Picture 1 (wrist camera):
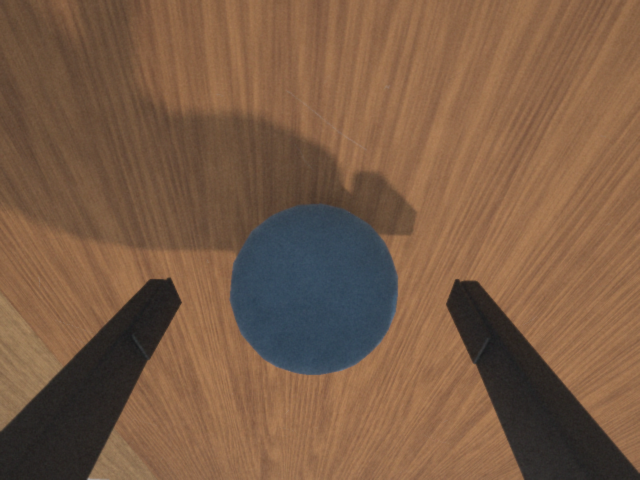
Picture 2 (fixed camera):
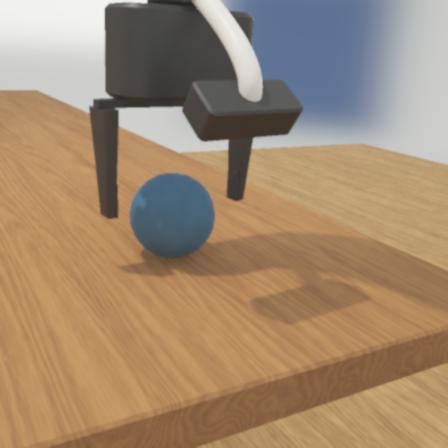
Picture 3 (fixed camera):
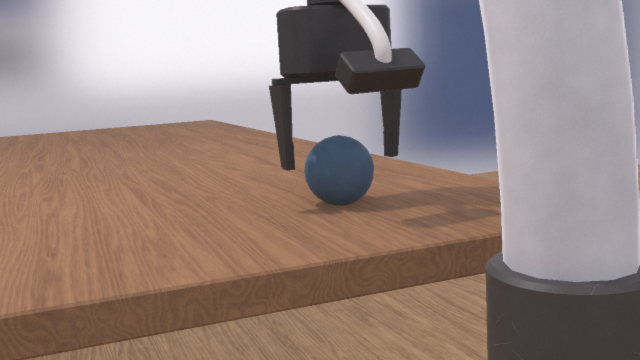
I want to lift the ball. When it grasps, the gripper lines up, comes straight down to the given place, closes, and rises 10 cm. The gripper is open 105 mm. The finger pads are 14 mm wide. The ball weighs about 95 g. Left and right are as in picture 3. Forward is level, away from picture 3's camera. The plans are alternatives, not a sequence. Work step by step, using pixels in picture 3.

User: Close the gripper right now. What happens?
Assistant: Open fingertips: (292, 169) and (387, 156)
Their height above the table: 41 mm
Way in: clear.
The fingers overlap it by 26 mm from their tips.
Width at the pads: 64 mm
Once gripped, the pads press on it about 10° from head-on.
Weight: about 95 g
Center of mass: (339, 170), 5 mm horizontally from the middle of where it's gripped
The pads can hold that.
Answer: It's held firmly, and lifts cleanly.

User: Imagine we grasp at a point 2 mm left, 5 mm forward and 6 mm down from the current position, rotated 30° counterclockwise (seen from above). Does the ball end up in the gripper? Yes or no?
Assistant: Open fingertips: (309, 177) and (366, 160)
Their height above the table: 35 mm
Way in: clear.
The fingers overlap it by 32 mm from their tips.
Width at the pads: 67 mm
Once gripped, the pads press on it about 10° from head-on.
Weight: about 95 g
Center of mass: (339, 170), 1 mm horizontally from the middle of where it's gripped
The pads can hold that.
Answer: Yes

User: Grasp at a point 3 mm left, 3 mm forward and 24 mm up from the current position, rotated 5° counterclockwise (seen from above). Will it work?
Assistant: Open fingertips: (289, 143) and (380, 132)
Their height above the table: 65 mm
Way in: clear.
The fingers overlap it by 2 mm from their tips.
They meet a corner or a slope.
That's too steep for friction to hold.
Answer: No
